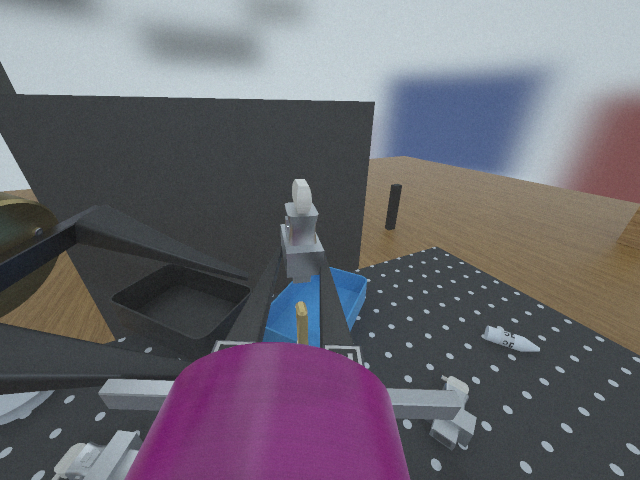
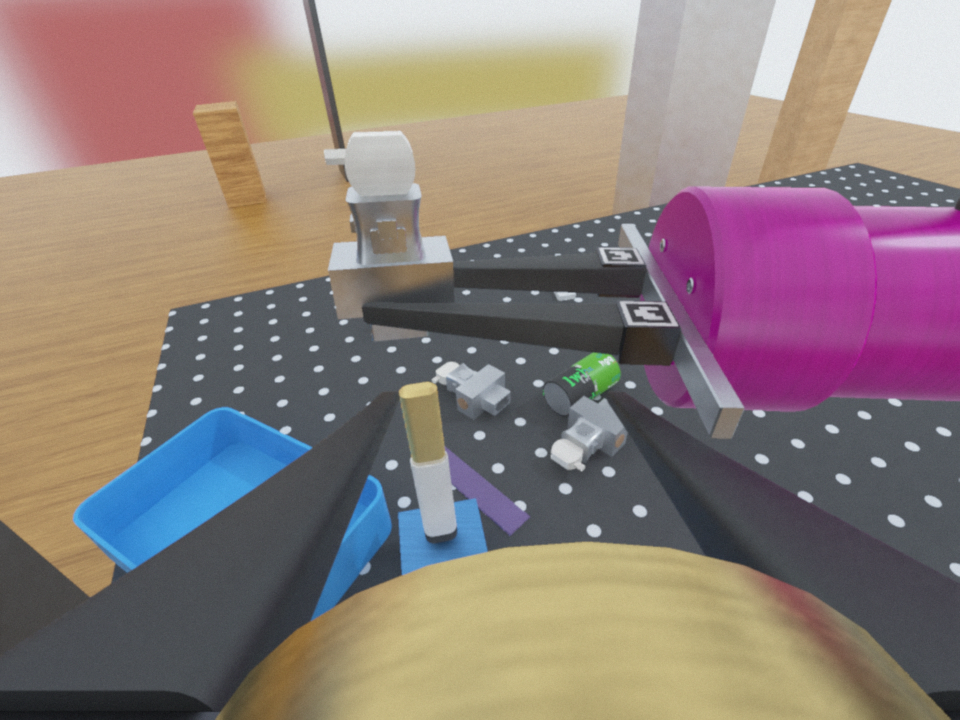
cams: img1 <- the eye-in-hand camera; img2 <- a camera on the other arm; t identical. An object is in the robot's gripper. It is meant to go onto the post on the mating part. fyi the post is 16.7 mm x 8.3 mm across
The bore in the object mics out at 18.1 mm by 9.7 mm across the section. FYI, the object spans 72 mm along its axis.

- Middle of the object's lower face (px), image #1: x=299, y=274
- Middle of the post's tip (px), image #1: x=301, y=306
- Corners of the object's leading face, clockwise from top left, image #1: x=289, y=266, x=305, y=265, x=310, y=282, x=293, y=284
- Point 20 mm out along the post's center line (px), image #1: x=300, y=287
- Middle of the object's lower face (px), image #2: x=400, y=330
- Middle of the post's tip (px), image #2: x=417, y=386
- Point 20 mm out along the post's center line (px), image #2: x=411, y=350
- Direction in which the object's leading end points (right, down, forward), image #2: [0.00, 0.81, 0.58]
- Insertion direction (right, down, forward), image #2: [0.04, 0.79, 0.62]
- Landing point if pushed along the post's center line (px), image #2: x=410, y=387
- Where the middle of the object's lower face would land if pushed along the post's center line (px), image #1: x=300, y=304
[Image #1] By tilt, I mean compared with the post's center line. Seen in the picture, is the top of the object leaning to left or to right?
right
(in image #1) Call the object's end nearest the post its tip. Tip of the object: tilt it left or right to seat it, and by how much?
Right by 3°
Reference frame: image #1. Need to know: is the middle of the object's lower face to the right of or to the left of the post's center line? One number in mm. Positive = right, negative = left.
-0.4
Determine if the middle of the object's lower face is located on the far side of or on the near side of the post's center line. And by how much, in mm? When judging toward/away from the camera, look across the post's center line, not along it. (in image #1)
Far side, 3.0 mm
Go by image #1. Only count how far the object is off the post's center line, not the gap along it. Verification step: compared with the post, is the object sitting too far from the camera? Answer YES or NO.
YES
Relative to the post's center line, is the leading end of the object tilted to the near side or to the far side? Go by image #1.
Far side
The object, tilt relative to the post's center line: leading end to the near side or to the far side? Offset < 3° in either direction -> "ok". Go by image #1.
ok
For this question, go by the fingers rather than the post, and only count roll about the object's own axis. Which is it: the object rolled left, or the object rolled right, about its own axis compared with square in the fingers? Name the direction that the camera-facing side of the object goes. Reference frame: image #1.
Right
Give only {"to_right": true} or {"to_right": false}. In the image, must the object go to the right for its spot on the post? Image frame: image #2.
{"to_right": true}
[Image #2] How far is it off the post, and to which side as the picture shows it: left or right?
3.0 mm to the left
